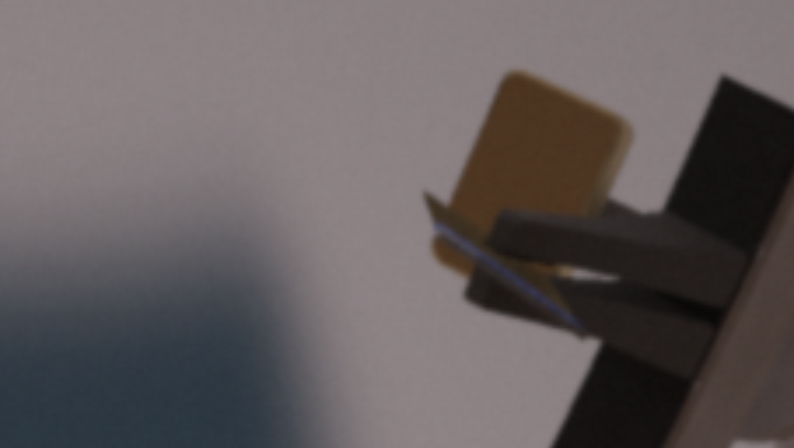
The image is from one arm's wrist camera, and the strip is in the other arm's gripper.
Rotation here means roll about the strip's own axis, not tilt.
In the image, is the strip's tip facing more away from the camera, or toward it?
Toward
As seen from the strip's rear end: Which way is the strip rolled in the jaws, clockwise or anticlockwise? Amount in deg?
Anticlockwise, 11°
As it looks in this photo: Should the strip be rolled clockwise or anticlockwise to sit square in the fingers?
Anticlockwise
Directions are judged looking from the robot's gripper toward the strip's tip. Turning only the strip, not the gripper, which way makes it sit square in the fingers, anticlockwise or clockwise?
Clockwise
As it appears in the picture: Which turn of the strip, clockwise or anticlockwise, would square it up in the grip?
Anticlockwise
